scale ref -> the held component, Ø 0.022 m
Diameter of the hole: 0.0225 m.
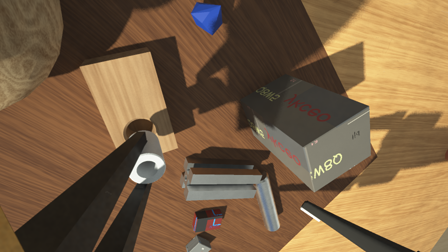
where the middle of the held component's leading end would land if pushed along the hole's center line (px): [141, 132]
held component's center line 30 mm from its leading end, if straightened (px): [147, 167]
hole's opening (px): [141, 132]
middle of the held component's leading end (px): [143, 144]
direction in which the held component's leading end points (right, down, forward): [-0.36, -0.41, 0.84]
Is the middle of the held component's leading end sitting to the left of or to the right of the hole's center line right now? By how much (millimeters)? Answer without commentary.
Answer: 0 mm
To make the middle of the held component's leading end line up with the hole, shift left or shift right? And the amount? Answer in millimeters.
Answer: 0 mm
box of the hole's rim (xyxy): [126, 119, 156, 145]
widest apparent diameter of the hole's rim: 30 px
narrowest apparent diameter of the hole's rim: 26 px
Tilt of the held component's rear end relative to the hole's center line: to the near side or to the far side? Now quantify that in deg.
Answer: 0°
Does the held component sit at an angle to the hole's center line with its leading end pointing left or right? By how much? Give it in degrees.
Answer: 0°
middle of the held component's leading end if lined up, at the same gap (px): [143, 144]
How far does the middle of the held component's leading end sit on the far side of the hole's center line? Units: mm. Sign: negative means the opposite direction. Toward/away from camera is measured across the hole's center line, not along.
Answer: 0
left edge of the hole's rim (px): [126, 135]
